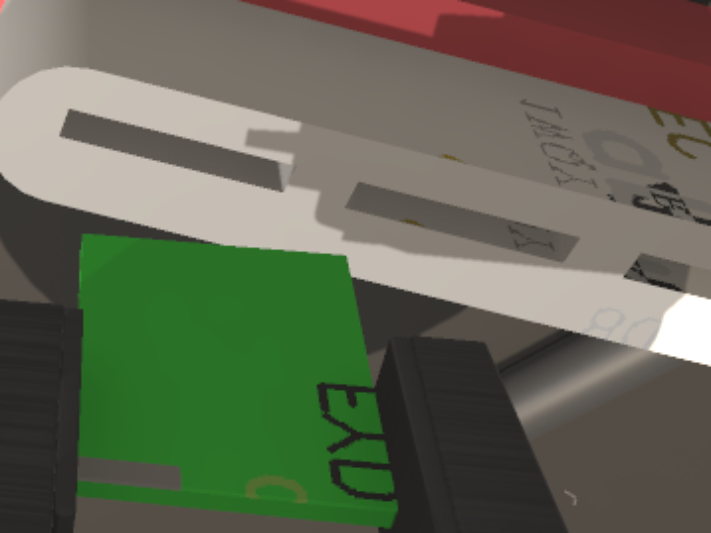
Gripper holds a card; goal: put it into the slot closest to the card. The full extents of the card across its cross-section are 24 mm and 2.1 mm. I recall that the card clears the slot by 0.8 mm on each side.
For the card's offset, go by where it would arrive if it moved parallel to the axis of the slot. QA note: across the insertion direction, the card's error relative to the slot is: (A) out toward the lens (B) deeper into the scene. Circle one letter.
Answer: A
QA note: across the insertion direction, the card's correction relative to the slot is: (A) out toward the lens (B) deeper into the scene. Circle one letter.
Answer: B
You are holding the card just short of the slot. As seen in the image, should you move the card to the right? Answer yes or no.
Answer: No
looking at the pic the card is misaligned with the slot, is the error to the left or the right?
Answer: to the right
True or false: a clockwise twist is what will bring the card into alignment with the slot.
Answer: True
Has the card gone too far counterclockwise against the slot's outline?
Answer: Yes
